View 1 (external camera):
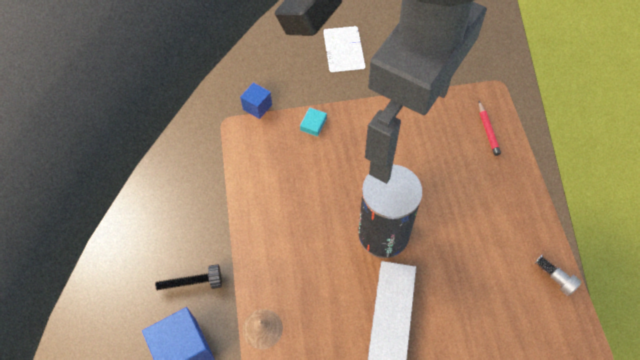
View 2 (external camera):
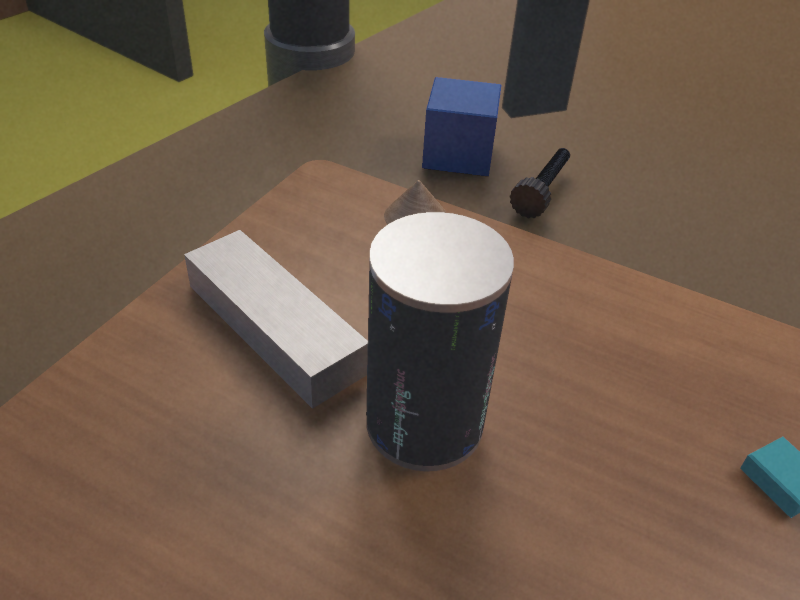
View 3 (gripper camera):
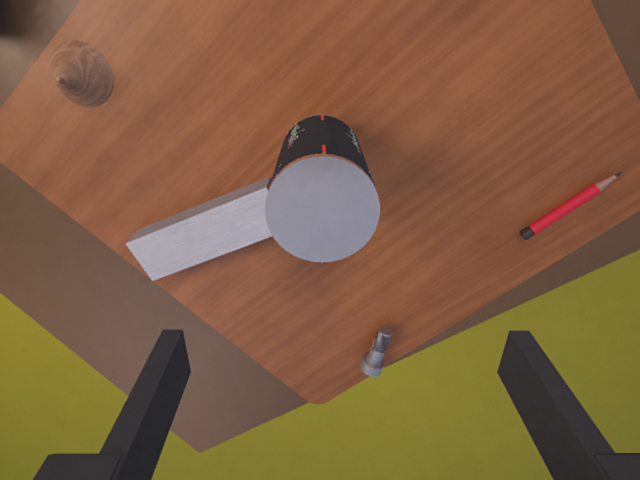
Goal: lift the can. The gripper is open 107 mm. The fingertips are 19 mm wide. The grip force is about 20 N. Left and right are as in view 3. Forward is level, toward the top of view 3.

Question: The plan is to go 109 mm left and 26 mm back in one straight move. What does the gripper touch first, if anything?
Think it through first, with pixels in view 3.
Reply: Path of the gripper's tip: (345, 351) to (48, 406)
Height above the table: 230 mm to 230 mm
Nothing is in the way.
Answer: Nothing
